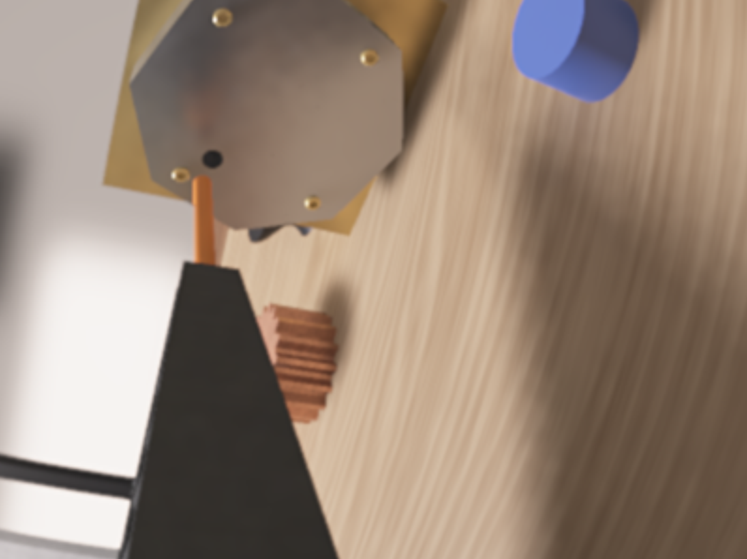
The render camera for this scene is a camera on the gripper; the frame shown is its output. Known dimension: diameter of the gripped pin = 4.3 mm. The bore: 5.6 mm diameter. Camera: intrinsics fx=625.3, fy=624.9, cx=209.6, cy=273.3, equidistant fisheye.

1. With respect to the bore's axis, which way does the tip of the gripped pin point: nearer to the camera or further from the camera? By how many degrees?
2° nearer

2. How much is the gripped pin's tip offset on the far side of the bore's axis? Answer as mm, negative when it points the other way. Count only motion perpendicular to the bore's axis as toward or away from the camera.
-0.7

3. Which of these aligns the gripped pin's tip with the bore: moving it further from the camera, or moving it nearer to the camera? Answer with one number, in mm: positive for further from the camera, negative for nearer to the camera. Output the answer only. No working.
0.7

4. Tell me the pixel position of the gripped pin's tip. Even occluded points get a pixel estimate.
(202, 181)

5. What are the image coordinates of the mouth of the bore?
(212, 159)

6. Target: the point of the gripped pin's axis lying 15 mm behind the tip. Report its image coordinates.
(203, 218)

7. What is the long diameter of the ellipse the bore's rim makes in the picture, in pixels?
22

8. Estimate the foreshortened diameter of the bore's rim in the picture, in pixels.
19

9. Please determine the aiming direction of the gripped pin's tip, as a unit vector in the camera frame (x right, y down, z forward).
[-0.03, -0.66, 0.75]

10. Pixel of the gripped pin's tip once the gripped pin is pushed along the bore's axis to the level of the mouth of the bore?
(202, 157)

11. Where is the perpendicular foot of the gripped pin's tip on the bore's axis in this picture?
(213, 184)

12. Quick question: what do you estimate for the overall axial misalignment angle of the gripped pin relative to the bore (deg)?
3
